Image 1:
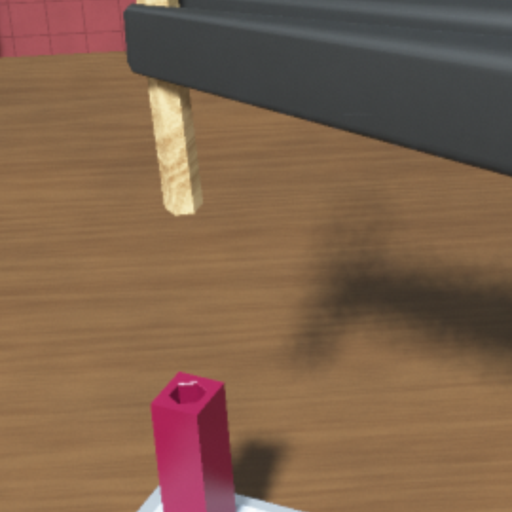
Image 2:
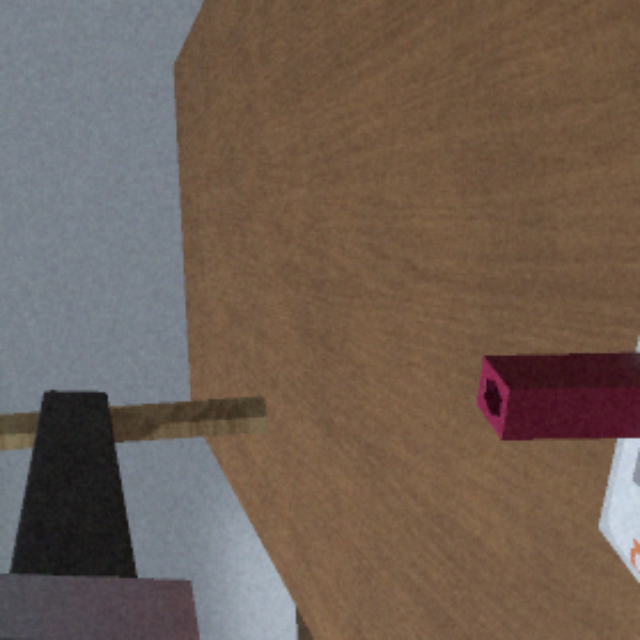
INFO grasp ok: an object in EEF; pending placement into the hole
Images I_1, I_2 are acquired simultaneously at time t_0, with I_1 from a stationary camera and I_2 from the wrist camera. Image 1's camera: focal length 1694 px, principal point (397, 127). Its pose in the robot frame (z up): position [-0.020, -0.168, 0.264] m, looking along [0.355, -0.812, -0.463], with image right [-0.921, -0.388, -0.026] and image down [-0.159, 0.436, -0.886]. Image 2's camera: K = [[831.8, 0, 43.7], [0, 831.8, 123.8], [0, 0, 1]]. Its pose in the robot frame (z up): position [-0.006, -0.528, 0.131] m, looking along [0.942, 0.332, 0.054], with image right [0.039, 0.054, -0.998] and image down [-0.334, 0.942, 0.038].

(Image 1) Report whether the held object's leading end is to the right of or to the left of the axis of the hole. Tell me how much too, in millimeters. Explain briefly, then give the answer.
Tip at (183, 205), hole at (187, 393)
Gap along the axis ≈ 46.4 mm
Pushed straight in, it lands at (202, 396)
Its miss has a component of 14.4 px right
Scale that way ≈ 4.82 px/mm
Offset = 14.4 / 4.82 = 3.0 mm
So: Right, 3.0 mm
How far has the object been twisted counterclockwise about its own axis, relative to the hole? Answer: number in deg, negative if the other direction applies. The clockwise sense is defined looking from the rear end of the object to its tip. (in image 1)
1
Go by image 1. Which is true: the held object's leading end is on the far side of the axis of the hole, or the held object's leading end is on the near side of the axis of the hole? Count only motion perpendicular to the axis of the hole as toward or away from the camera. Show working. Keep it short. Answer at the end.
Image 1: tip at (183, 205), hole at (187, 393)
Image 2: tip at (264, 413), hole at (492, 397)
Let g be the gap along the axis, d the offset away from image 1's camera, and s the offset to the right in image 1
s ≈ 3.0 mm
In image 1 it looks 36.4 mm out along the axis: 0.81 g + 0.59 d = 36.4
In image 2 it looks 2.3 mm across the axis (down is positive): -0.99 d + 0.1 s = 2.3
Solving: g = 46.4 mm, d = -2.0 mm
So: Near side
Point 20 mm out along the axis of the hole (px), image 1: (179, 313)
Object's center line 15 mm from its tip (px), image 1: (175, 139)
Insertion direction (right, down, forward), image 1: [0.03, 0.89, 0.46]
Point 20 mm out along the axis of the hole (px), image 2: (391, 399)
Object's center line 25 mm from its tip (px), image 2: (141, 422)
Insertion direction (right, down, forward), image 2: [1.00, -0.04, -0.05]
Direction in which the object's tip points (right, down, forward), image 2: [0.99, -0.09, -0.07]
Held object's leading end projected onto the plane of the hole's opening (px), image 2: (500, 409)
